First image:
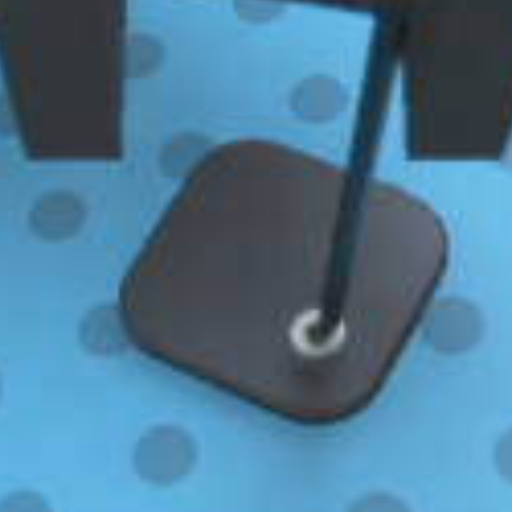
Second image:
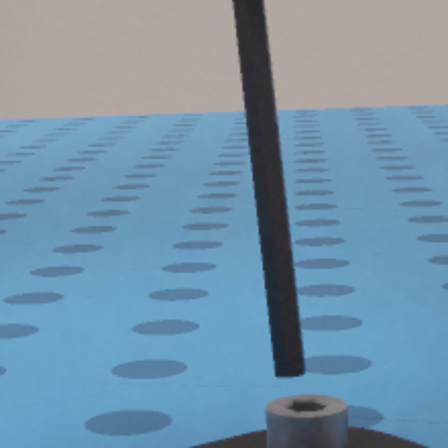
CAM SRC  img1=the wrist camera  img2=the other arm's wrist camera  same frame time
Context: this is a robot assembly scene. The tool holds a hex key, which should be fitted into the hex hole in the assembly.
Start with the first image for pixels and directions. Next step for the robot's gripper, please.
Swing the hex key's top 7 deg left and 6 deg farther from the camera, pivoting on its lower end. Twist it 18 deg clockwise, as seen from its top. Move the hex key 1.6 mm left. Then slide it straight in.
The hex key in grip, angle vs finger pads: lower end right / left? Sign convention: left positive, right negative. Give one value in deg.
0
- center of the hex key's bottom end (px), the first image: (327, 325)
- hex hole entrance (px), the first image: (317, 332)
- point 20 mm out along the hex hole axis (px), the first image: (308, 258)
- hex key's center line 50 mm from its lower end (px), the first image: (368, 130)
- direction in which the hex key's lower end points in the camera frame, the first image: [0.00, 0.28, 0.96]
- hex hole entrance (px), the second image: (306, 405)
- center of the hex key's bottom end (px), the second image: (291, 375)
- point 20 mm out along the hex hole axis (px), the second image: (300, 189)
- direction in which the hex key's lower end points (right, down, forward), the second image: [0.11, 0.99, 0.02]
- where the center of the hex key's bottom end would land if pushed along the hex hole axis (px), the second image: (291, 402)
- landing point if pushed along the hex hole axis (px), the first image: (328, 334)
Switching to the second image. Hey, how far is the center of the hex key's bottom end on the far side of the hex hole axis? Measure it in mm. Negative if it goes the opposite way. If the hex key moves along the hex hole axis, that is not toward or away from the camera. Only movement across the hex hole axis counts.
1.0
